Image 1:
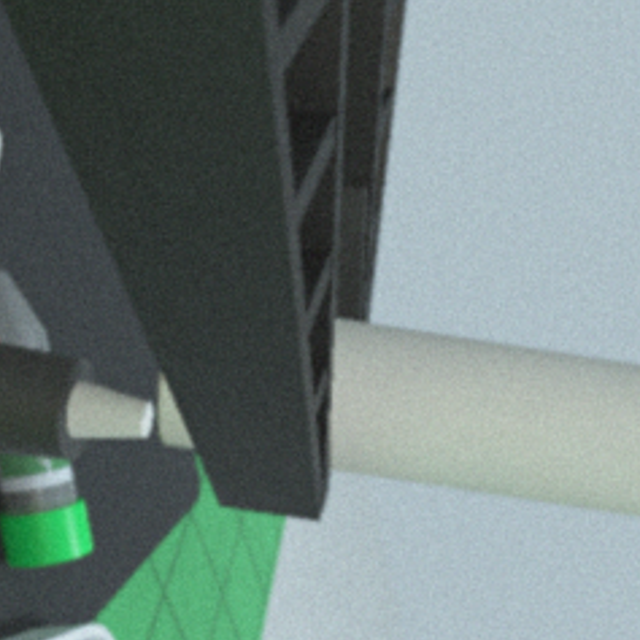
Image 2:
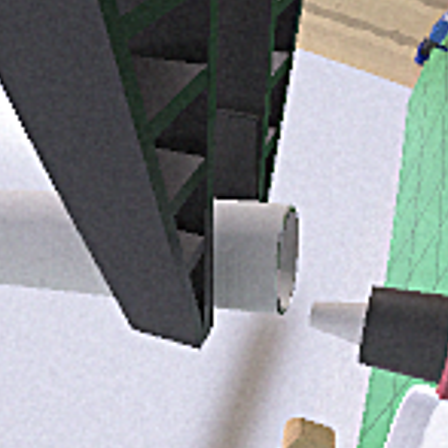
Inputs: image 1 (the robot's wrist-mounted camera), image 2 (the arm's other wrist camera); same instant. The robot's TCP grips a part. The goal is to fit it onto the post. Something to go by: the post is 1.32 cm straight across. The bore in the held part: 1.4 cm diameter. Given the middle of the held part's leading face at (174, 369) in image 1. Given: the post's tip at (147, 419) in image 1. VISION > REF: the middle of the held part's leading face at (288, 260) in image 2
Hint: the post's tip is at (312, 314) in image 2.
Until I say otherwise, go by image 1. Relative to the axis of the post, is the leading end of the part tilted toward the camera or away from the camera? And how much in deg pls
5 deg toward
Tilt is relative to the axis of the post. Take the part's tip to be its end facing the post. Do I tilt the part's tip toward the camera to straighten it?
No.
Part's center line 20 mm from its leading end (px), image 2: (158, 248)
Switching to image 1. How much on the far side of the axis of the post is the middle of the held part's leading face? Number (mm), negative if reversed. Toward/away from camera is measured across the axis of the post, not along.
-6.5
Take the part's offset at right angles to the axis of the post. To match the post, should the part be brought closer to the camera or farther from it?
Farther
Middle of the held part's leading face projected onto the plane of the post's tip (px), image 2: (316, 265)
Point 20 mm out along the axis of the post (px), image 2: (186, 290)
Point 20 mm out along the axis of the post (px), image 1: (319, 445)
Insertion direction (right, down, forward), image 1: [-0.99, -0.15, 0.08]
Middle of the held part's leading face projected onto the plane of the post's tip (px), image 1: (138, 364)
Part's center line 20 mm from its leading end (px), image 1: (359, 398)
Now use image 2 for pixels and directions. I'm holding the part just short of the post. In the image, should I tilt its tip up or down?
Down
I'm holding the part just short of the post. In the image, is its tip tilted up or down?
Up
